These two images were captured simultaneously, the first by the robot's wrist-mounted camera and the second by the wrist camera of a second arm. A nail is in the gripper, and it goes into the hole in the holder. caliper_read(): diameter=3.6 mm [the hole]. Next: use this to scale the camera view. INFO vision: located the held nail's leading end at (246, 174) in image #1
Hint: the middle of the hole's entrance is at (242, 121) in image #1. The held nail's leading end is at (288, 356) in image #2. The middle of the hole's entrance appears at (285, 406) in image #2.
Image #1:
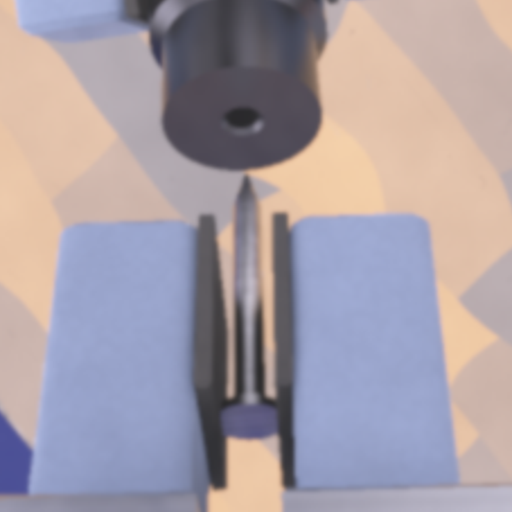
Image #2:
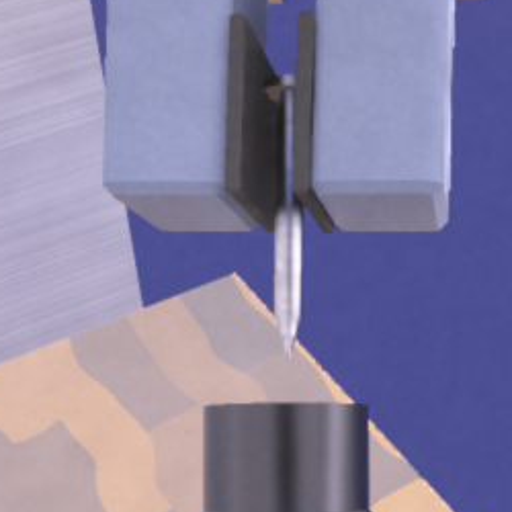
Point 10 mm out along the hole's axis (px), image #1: (246, 197)
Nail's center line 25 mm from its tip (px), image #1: (249, 388)
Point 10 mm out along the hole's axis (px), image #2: (285, 308)
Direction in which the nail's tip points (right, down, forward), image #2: [-0.01, 1.00, 0.01]
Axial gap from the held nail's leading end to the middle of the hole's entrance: 5.3 mm
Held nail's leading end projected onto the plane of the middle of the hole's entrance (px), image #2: (288, 407)
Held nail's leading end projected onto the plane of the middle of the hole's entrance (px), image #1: (244, 135)

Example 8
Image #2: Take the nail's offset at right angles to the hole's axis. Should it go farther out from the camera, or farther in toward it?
Farther in toward the camera, 2.4 mm.

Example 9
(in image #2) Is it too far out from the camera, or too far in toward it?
Too far out from the camera, 2.4 mm.

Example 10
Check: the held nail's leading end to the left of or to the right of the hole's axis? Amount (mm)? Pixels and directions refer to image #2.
Right, 0.3 mm

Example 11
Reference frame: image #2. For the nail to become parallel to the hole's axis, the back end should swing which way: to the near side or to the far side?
Far side

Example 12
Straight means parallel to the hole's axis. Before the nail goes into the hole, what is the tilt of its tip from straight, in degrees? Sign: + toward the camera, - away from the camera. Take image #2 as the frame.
-2°

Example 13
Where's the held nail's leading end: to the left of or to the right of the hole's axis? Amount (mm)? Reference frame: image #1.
Right, 0.2 mm
